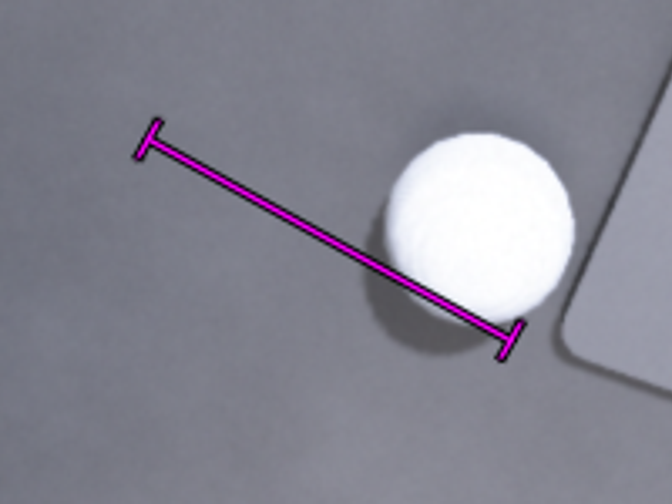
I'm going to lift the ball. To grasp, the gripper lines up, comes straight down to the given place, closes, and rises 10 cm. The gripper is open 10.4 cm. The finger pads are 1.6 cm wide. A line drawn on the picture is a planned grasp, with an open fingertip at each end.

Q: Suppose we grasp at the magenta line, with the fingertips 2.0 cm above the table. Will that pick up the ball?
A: No
